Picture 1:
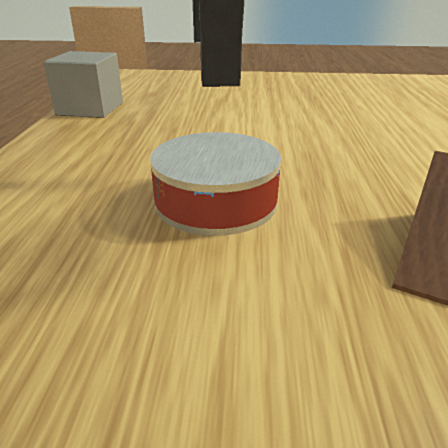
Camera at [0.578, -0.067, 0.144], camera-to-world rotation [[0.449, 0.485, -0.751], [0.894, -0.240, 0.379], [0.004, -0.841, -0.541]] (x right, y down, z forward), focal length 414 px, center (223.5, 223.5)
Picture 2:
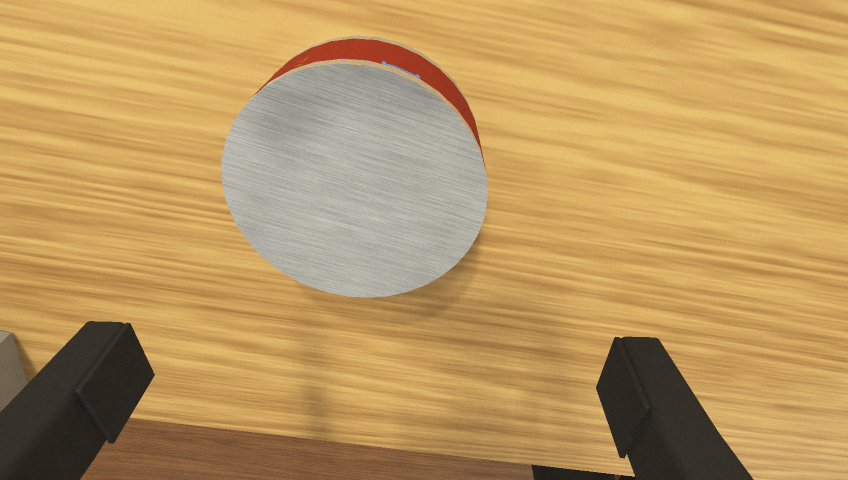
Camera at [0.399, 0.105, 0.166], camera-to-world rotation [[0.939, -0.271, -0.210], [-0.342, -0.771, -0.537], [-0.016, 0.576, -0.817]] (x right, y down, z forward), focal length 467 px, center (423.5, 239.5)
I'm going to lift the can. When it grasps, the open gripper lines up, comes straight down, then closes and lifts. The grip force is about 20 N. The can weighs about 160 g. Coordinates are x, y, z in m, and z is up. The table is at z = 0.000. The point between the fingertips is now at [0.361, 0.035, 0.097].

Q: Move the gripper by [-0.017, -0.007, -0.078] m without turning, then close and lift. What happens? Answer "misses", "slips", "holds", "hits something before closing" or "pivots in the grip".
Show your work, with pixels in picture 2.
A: Open fingertips: [225, 208] and [495, 216]
Their height above the table: 0.019 m
Way in: clear.
The fingers overlap it by 0.016 m from their tips.
Width at the pads: 0.082 m
Once gripped, the pads press on it about 10° from head-on.
Weight: about 160 g
Center of mass: [362, 174], 0.015 m horizontally from the middle of where it's gripped
The pads can hold that.
Answer: holds
